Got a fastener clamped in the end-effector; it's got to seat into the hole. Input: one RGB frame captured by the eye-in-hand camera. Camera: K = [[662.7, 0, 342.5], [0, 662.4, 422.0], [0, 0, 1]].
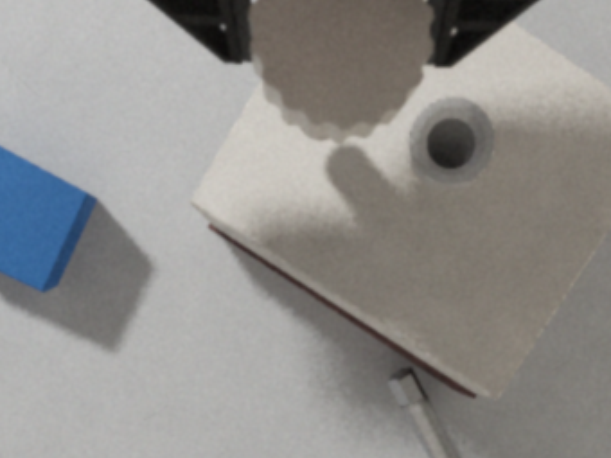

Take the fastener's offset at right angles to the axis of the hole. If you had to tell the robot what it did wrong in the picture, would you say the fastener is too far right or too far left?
I'd say it's too far left.
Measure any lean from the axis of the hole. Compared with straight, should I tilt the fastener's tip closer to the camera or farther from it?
Closer to the camera.
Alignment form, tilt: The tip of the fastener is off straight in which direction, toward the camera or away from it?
The tip is off straight by 5° away from the camera.
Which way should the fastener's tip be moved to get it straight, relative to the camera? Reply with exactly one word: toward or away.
toward
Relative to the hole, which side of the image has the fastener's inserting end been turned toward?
Left
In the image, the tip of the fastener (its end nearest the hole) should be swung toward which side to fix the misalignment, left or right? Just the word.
right
